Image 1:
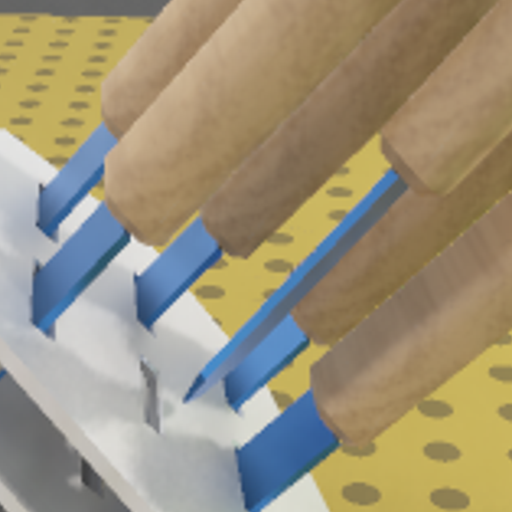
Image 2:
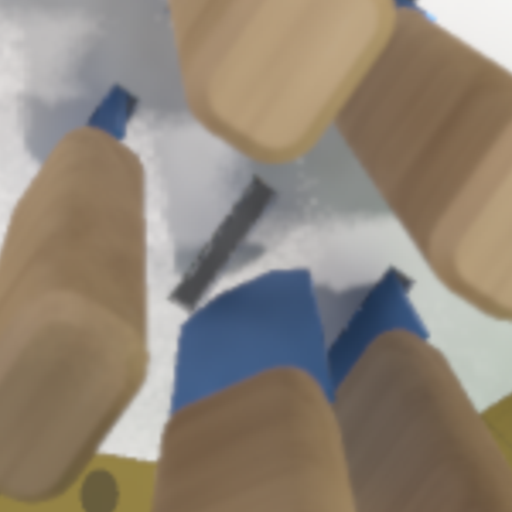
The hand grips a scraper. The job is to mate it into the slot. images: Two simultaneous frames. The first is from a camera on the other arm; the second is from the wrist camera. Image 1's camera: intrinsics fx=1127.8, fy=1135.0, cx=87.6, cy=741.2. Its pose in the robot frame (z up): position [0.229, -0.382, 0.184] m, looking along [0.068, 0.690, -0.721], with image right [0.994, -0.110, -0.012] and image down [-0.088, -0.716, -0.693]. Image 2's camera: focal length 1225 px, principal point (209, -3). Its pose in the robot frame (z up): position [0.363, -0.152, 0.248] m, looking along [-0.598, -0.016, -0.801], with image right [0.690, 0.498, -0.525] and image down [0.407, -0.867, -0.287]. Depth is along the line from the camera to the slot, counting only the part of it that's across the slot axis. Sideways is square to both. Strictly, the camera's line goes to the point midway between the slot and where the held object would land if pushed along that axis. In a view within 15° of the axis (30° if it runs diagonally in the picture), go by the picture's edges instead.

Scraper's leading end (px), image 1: (192, 397)
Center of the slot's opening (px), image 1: (152, 395)
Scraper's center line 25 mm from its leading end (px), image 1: (288, 296)
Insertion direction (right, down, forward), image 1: [-0.68, 0.51, 0.52]
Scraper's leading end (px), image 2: (245, 284)
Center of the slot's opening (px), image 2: (224, 246)
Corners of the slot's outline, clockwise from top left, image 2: (255, 179), (277, 193), (193, 312), (171, 298)
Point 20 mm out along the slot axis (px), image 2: (234, 292)
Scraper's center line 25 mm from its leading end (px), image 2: (247, 344)
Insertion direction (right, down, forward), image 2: [-0.06, -0.14, 0.99]
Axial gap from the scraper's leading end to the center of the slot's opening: 5.4 mm
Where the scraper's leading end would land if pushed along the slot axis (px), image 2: (242, 272)
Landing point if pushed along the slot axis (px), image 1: (171, 417)
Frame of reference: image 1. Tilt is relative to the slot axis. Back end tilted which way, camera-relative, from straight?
Toward the camera.
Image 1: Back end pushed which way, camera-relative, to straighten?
Away from the camera.
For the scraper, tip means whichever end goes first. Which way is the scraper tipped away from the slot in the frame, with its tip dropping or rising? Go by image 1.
dropping
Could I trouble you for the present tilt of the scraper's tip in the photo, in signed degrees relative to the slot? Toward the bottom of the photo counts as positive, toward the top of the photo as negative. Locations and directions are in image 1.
+4°
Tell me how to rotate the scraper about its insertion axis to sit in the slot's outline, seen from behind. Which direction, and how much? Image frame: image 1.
Counterclockwise, 30 degrees
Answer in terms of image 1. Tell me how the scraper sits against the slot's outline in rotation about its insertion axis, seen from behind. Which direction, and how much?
Clockwise, 30 degrees
